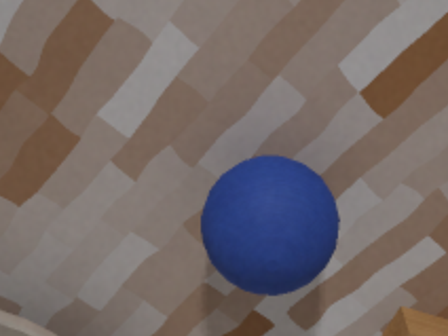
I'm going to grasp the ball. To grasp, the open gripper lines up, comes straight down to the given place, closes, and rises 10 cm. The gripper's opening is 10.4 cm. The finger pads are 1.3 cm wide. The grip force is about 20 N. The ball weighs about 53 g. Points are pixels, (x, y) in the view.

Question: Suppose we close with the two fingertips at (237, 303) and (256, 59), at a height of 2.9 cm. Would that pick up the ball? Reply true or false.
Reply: true
